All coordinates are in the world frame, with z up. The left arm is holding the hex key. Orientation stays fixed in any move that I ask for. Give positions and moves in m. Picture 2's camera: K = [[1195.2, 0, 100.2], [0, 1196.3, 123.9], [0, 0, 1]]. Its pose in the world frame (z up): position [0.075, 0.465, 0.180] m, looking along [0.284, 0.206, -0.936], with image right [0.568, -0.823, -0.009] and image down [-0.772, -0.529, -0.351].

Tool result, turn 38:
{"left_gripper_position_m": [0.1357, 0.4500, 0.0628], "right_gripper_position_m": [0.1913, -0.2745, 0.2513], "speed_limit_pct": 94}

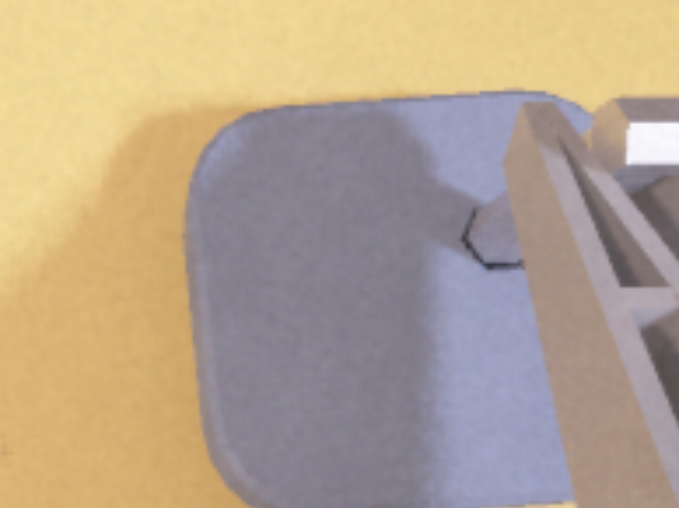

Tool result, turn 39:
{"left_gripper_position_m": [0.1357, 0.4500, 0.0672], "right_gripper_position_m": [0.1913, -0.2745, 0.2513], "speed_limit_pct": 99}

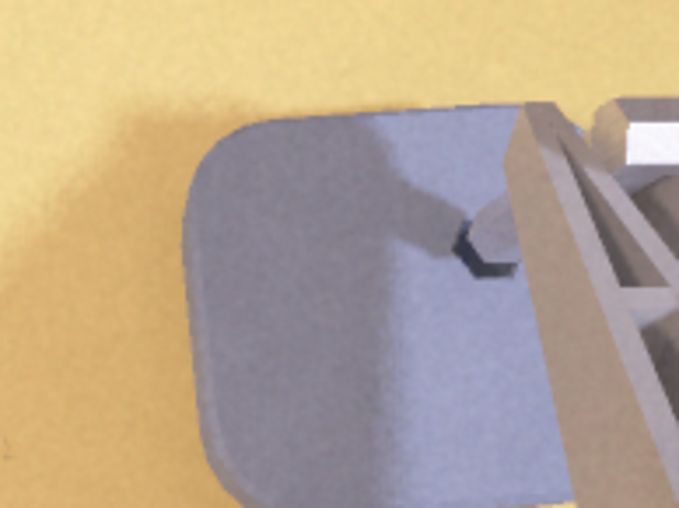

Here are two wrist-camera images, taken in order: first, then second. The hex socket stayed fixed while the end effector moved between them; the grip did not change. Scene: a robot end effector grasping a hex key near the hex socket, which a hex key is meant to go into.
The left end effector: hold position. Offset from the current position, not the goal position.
[0.0000, 0.0000, 0.0000]
